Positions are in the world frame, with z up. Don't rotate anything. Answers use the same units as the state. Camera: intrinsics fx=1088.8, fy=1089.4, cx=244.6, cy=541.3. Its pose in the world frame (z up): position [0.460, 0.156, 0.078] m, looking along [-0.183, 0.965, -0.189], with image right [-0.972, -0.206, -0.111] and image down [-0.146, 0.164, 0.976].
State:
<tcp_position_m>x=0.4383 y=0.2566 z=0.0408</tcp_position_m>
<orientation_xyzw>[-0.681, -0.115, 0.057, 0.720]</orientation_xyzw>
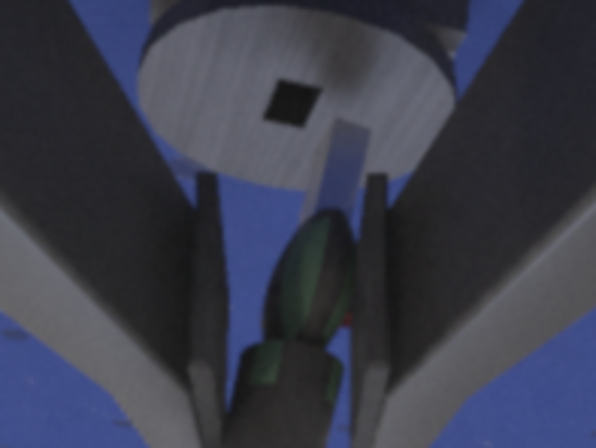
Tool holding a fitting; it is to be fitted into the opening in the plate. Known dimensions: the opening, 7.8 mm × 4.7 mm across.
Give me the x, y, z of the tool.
x=0.4383 y=0.2566 z=0.0408
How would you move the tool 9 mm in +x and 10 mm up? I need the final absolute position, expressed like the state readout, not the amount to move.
x=0.4473 y=0.2566 z=0.0508
